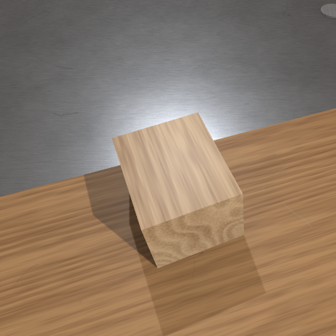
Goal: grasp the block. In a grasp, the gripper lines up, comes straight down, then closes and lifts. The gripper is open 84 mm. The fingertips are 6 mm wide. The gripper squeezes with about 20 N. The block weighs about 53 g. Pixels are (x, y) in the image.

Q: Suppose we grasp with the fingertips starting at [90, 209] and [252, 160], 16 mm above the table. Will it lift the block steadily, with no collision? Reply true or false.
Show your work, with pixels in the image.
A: Way in: clear.
The fingers overlap it by 19 mm from their tips.
Width at the pads: 44 mm
Once gripped, the pads press on it head-on.
Weight: about 53 g
Center of mass: [178, 187], 4 mm horizontally from the middle of where it's gripped
The pads can hold that.
Answer: true
